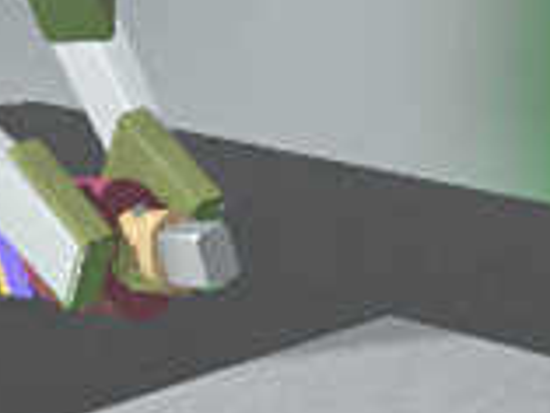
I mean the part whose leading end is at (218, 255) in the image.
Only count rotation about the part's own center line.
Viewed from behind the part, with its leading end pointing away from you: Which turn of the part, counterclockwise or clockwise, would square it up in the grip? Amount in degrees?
counterclockwise, 4°
